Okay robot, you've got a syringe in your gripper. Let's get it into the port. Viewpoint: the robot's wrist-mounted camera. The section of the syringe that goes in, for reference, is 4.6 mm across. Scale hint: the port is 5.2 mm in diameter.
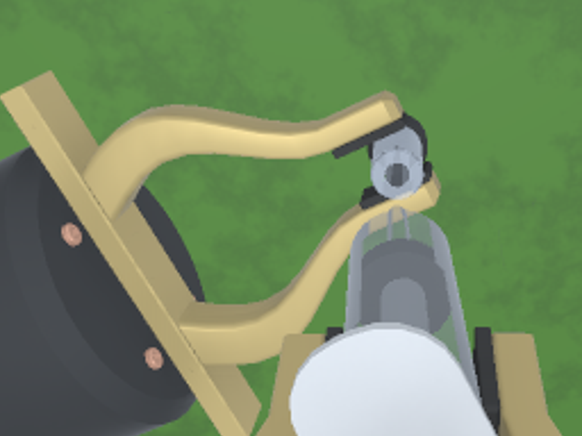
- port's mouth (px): (397, 175)
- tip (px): (397, 214)
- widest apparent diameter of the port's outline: 25 px
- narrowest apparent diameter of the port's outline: 24 px
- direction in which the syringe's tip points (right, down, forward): [-0.05, -0.36, 0.93]
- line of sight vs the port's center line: 16°
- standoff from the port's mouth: 8.8 mm
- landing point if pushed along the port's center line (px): (397, 200)
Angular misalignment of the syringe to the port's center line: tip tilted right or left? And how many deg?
left, 1°
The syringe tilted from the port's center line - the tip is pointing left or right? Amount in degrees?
left, 1°
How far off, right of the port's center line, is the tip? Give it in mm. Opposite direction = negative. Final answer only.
0.1
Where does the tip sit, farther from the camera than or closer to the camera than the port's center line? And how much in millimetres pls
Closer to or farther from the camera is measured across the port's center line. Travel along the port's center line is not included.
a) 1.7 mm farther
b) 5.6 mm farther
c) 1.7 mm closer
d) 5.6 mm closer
b
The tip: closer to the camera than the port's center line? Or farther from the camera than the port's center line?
farther
